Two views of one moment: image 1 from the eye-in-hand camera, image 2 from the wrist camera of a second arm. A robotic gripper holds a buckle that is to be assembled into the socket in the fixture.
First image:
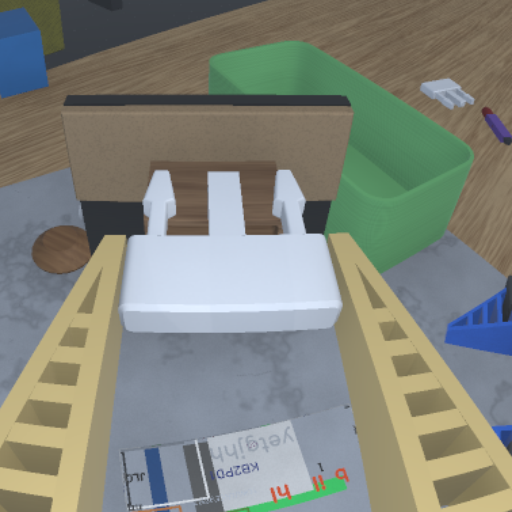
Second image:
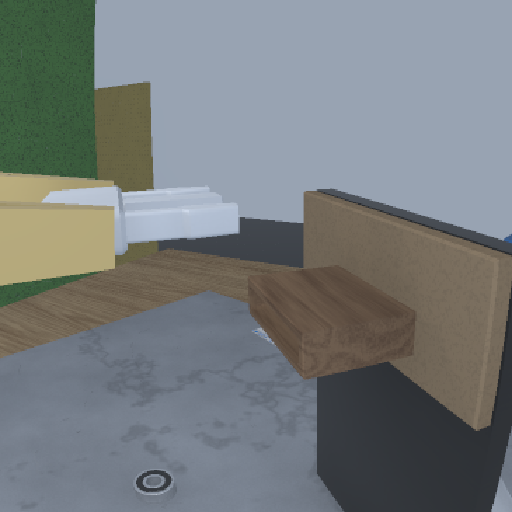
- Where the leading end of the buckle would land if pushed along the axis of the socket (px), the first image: (220, 151)
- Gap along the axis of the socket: 11.9 mm
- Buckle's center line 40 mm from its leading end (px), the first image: (231, 311)
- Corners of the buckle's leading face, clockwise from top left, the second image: (206, 185), (238, 205), (239, 233), (207, 207)
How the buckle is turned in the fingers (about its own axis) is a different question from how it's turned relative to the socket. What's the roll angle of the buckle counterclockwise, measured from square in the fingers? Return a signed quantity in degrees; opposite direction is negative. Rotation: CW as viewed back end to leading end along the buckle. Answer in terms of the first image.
0.0
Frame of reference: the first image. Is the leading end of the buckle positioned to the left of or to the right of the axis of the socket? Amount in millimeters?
Right, 2.8 mm
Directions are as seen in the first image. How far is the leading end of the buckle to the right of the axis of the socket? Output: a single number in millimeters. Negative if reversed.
2.8
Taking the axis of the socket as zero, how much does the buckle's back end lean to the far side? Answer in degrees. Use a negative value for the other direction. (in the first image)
0.0
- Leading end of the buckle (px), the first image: (222, 179)
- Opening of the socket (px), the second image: (271, 321)
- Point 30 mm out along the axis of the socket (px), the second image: (155, 337)
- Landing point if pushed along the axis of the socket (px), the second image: (268, 203)
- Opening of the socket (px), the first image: (215, 233)
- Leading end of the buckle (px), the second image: (220, 206)
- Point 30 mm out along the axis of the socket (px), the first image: (218, 313)
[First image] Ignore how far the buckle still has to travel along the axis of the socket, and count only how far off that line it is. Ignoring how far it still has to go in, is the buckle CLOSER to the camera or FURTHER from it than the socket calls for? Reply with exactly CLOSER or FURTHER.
CLOSER
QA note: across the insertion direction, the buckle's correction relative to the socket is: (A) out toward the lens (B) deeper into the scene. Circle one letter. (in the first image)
B
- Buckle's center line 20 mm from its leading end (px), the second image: (135, 213)
